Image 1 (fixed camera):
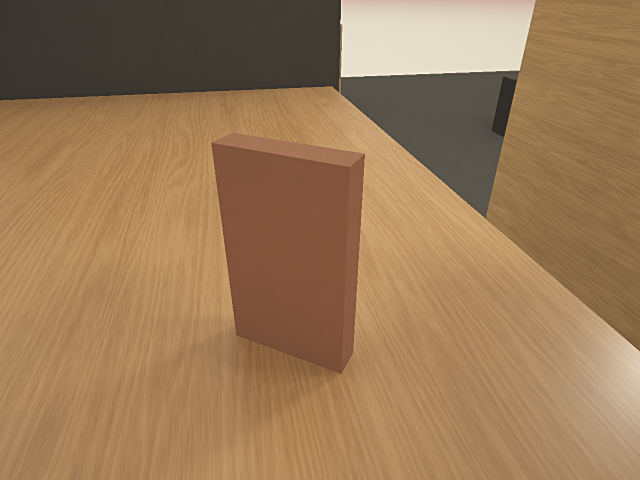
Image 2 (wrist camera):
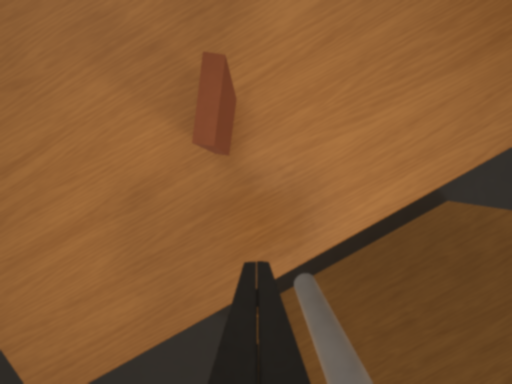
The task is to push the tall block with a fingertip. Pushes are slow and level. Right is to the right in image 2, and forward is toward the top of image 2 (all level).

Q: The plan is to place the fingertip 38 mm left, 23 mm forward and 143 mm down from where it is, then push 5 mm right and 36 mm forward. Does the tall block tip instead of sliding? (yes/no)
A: no
